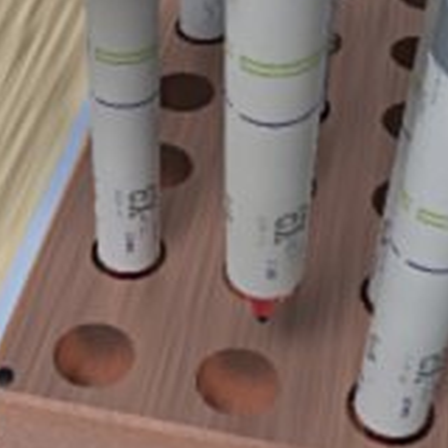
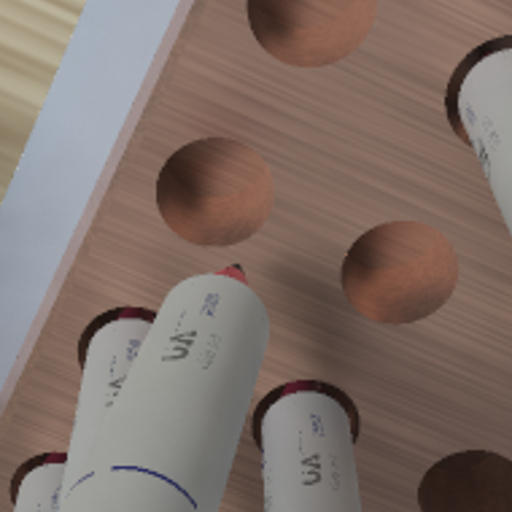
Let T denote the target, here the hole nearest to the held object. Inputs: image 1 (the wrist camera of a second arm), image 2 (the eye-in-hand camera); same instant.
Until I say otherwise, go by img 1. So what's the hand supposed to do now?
Swing the held object's rear end 10 deg away from the viewer, pivoting on its leading end. Move the held object 4 mm to the left and 6 mm toward the viewer. Then push it straight in.
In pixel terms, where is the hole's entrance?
(238, 381)
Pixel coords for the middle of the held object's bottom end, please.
(261, 320)
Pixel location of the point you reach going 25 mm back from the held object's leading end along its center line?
(264, 261)
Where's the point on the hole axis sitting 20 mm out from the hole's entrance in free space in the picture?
(242, 328)
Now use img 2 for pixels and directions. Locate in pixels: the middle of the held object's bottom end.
(236, 268)
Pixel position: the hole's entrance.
(215, 193)
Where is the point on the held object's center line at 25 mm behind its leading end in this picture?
(211, 331)
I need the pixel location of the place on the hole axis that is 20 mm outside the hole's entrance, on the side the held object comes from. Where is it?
(213, 244)
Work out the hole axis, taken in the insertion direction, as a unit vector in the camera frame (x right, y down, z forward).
[0.07, -0.50, 0.86]
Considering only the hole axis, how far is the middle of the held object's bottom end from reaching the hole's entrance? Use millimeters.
17 mm
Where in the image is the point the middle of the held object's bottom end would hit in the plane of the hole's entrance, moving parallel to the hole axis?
(236, 224)
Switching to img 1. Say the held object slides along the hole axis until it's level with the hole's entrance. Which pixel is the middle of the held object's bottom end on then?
(257, 365)
